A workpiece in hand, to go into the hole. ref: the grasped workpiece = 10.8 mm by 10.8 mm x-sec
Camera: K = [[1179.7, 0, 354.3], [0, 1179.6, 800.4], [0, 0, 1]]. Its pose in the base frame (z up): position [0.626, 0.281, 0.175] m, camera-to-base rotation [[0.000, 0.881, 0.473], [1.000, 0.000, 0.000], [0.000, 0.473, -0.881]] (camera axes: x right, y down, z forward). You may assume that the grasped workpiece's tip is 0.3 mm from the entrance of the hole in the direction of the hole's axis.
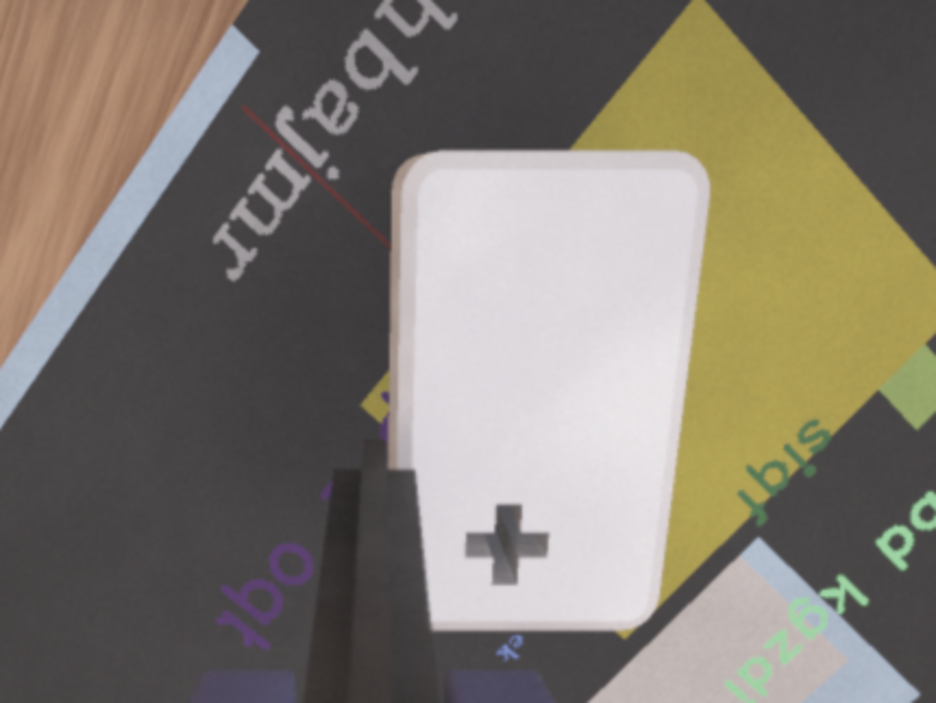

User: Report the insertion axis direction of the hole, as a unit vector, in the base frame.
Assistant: [0.00, 0.00, -1.00]

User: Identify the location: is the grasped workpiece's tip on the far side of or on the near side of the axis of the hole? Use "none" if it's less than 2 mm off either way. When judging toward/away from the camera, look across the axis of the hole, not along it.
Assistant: near side

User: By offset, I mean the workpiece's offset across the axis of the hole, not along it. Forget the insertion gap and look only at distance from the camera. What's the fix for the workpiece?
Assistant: Move it away from the camera.

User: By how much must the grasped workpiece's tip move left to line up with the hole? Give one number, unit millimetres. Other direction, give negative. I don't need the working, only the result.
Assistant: -14.9

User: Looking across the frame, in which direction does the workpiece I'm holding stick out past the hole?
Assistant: To the left.

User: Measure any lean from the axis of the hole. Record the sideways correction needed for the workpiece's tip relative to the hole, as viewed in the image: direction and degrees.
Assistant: Left, 2°

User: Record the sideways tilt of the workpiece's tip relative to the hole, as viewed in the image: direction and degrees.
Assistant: Right, 2°

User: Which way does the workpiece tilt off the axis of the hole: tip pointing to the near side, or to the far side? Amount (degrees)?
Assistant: 2° to the near side

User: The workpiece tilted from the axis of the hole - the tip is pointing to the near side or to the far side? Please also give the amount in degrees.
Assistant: 2° to the near side

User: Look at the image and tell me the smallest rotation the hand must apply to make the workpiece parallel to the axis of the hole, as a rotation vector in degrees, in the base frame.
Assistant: [-1, -2, 0]

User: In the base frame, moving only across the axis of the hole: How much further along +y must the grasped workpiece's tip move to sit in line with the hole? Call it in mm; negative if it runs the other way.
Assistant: 18.1

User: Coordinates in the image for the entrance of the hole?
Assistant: (506, 545)

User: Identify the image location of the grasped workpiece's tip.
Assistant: (374, 480)

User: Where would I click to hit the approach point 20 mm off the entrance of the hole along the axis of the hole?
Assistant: (525, 592)

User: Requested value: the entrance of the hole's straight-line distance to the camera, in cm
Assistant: 16.6 cm

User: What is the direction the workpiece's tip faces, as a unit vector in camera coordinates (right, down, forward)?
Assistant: [0.02, -0.50, 0.87]

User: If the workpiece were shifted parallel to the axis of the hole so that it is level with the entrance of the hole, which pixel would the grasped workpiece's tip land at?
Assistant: (374, 479)

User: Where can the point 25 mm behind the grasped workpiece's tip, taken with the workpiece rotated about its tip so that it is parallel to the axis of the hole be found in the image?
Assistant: (377, 531)

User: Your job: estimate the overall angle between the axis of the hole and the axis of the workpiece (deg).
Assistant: 2
